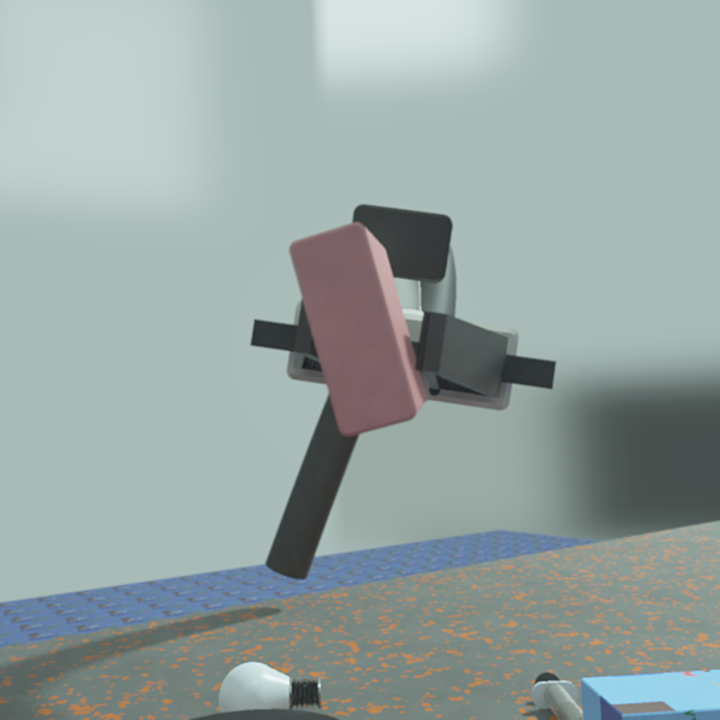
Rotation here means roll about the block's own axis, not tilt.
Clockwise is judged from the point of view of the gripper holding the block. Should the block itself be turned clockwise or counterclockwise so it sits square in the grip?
Counterclockwise
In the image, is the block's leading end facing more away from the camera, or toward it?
Toward
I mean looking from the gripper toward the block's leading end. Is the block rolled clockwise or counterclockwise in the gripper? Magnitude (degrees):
Clockwise, 24°
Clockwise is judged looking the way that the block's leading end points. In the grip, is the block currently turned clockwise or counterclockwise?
Clockwise
